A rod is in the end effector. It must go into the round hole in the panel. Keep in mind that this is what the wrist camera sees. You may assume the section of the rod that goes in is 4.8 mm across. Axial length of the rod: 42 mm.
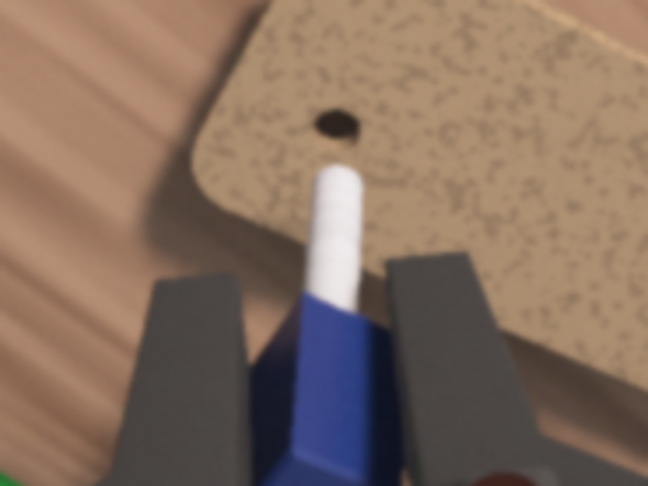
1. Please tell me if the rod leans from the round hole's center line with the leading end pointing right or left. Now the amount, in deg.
1.6 deg right
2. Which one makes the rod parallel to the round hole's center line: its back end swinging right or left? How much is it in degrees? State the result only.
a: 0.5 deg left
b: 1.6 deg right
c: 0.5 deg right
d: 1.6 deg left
b
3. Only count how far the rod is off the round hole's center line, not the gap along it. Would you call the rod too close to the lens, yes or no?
No
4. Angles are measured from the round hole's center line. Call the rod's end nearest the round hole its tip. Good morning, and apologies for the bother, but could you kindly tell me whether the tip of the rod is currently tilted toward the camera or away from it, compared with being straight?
Toward
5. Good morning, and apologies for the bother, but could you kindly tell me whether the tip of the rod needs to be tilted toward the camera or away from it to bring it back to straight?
Away
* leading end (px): (336, 186)
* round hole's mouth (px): (336, 130)
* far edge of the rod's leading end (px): (336, 206)
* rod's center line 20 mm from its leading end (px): (328, 321)
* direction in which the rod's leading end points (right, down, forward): [0.01, -0.63, 0.78]
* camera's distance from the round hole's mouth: 16.1 cm
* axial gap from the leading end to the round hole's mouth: 0.0087 m
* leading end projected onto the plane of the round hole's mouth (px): (337, 142)
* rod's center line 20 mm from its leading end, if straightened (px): (335, 307)
